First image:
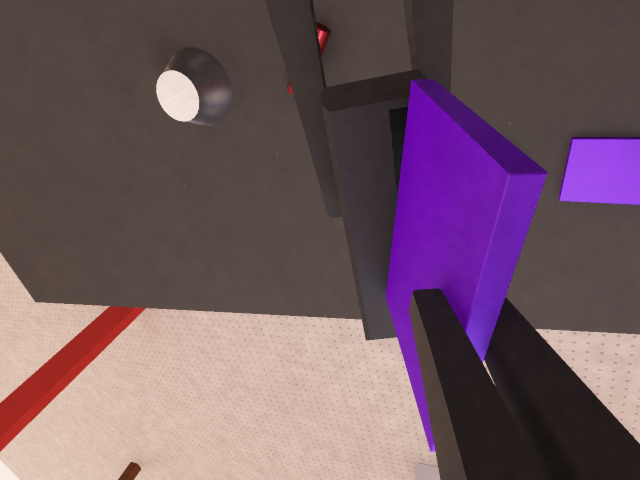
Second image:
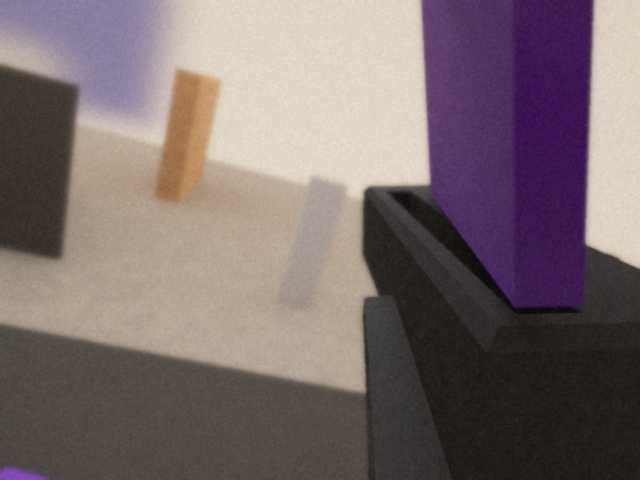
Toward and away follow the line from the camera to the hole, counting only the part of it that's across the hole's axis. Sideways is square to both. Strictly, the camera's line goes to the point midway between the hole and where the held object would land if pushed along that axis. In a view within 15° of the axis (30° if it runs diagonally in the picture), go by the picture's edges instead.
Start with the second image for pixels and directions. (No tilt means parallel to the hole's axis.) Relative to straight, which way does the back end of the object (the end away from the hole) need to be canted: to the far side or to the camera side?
Camera side
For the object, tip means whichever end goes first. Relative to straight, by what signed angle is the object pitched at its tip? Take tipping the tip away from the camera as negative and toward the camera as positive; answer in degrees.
+2°
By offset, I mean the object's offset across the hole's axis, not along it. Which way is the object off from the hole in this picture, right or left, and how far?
Right, 4 mm
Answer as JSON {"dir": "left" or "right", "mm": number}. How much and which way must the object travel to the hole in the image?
{"dir": "left", "mm": 4}
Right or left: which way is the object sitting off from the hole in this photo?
right
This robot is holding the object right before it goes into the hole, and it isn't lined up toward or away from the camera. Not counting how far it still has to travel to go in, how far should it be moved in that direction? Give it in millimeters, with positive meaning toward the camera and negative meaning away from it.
-7 mm
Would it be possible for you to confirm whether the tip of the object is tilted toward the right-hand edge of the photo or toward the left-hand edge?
It is tilted toward the right-hand edge.
